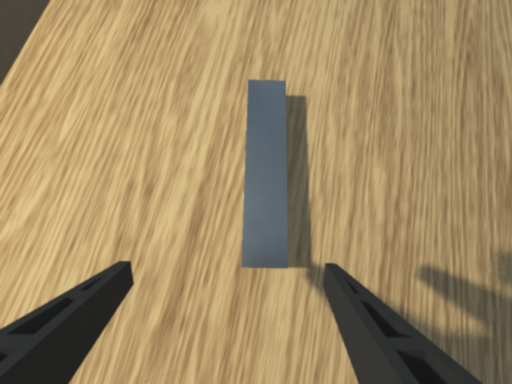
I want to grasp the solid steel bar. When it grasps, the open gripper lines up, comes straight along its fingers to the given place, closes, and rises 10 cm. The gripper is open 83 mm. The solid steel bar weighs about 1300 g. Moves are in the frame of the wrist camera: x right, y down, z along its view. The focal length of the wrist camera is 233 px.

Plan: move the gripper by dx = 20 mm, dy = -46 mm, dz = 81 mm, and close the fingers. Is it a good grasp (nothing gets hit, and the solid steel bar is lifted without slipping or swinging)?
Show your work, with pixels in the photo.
Open fingertips: (212, 177) and (319, 179)
Their height above the table: 44 mm
Way in: clear.
Between the pads: nothing. They close 17 mm short of it.
Answer: No
